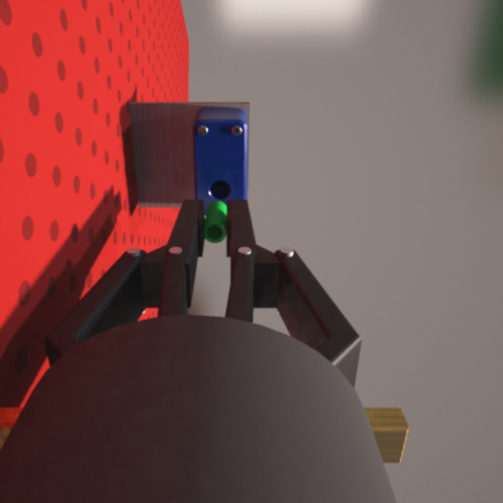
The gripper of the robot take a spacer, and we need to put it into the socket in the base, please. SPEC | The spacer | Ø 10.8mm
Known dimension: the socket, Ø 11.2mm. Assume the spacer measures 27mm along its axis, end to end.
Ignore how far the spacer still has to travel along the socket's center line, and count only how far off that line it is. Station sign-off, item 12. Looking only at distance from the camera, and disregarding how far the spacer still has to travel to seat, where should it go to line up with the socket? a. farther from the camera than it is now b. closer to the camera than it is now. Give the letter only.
b
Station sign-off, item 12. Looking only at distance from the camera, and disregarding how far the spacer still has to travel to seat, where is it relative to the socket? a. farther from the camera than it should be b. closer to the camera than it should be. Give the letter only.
a
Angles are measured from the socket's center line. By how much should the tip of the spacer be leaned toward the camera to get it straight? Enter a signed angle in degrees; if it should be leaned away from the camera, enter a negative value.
2°
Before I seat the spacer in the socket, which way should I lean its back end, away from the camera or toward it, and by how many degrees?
Away from the camera, by 2 degrees.
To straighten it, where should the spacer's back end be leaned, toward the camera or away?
It should be leaned away from the camera.
